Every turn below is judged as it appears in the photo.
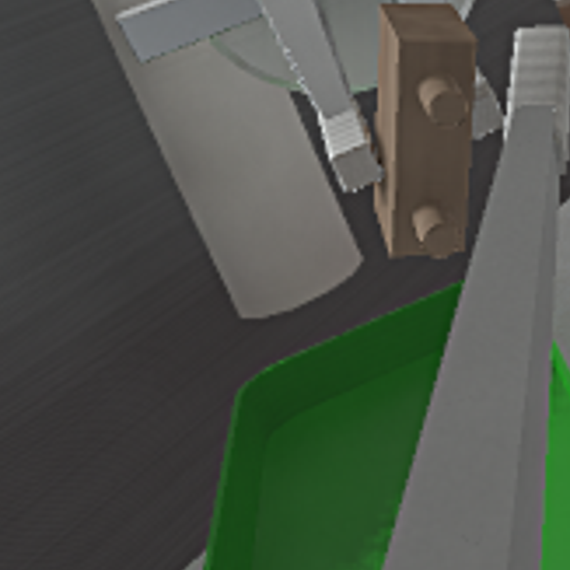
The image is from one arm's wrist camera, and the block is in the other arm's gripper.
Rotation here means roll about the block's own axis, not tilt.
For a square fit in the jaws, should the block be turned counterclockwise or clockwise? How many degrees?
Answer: counterclockwise, 23 degrees
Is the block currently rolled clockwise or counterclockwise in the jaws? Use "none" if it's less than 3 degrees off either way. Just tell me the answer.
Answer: clockwise
